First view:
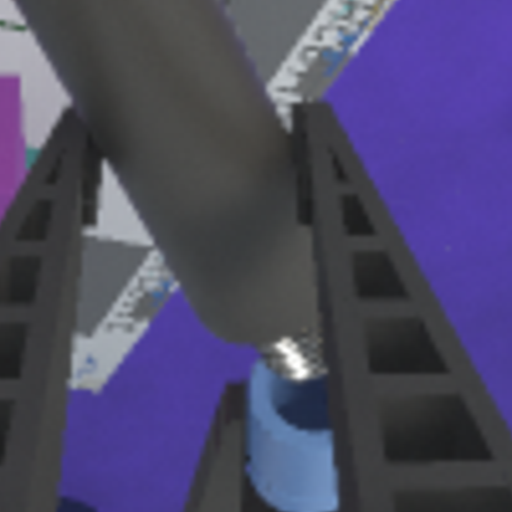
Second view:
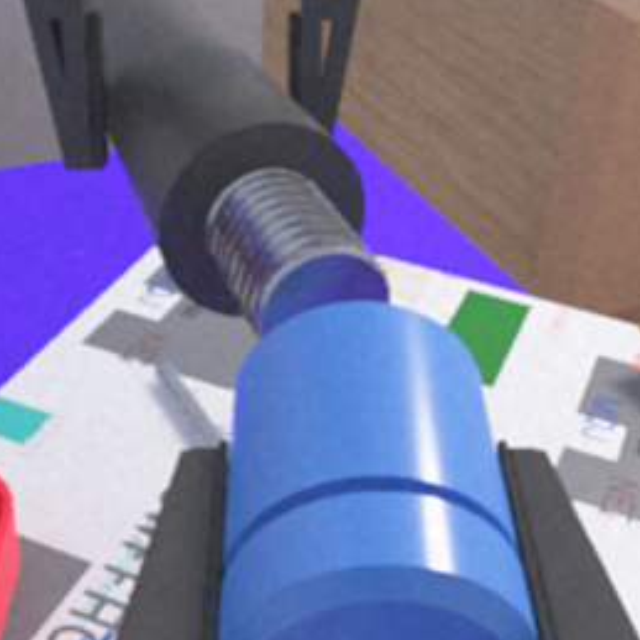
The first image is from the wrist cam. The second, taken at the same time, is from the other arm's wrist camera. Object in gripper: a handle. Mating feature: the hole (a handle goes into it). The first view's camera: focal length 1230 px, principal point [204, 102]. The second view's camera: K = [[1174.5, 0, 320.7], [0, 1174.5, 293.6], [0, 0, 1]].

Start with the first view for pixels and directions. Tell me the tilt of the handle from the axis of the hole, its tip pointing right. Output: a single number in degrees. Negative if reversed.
19
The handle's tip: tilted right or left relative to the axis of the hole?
Right
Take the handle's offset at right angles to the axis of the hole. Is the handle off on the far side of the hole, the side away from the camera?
Yes
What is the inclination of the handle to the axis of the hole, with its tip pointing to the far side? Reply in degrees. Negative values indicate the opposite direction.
0
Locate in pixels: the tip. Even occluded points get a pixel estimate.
[303, 341]
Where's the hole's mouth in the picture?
[313, 388]
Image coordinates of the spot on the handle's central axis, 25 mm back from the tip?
[261, 263]
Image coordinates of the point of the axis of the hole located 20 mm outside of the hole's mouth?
[319, 336]
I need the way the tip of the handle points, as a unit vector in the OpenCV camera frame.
[0.33, 0.64, 0.70]
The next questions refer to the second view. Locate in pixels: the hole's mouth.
[357, 401]
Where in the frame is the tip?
[326, 313]
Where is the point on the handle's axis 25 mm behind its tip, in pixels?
[258, 214]
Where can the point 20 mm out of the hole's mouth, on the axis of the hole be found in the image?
[348, 285]
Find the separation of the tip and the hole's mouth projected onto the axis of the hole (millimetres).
16
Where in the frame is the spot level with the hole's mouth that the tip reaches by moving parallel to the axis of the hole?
[331, 410]
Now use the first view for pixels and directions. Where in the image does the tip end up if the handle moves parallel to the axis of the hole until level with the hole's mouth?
[299, 383]
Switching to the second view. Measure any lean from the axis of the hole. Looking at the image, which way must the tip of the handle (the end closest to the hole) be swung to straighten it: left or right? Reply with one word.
left
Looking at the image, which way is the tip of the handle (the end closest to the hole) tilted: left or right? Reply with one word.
right
